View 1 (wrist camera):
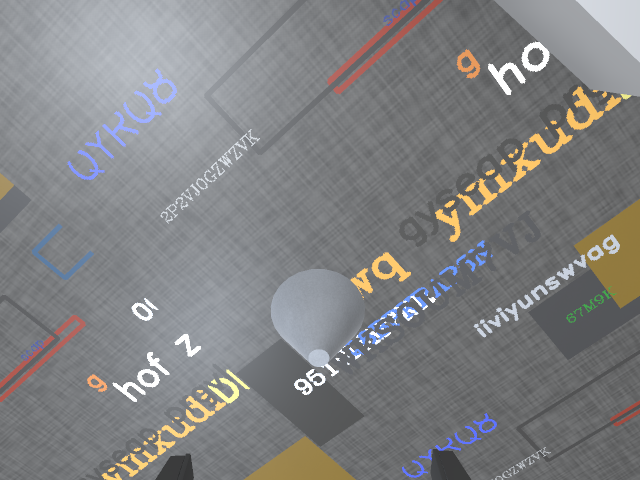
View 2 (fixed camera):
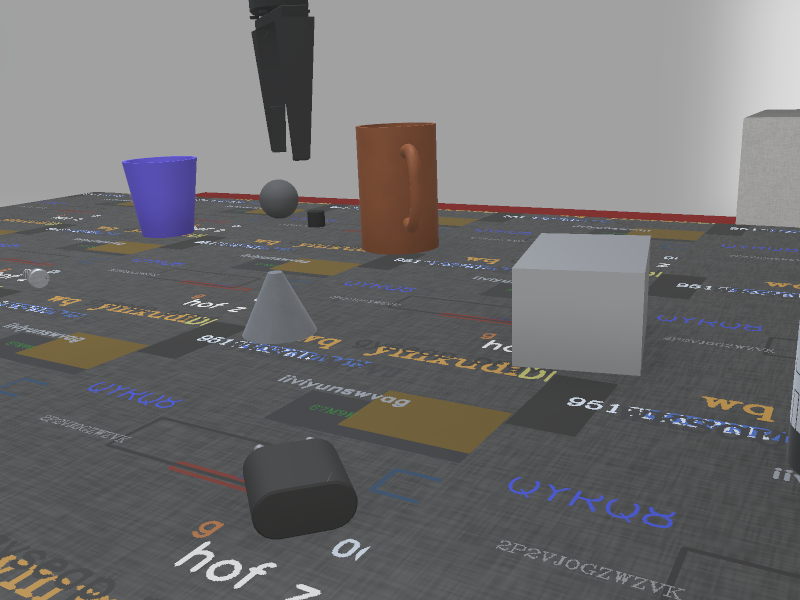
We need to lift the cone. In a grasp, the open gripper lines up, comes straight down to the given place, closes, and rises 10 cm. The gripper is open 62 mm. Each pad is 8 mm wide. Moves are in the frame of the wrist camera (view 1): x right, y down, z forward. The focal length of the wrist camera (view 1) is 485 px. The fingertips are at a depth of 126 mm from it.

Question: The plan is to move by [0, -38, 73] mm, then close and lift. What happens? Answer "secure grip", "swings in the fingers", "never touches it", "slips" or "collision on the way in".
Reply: never touches it
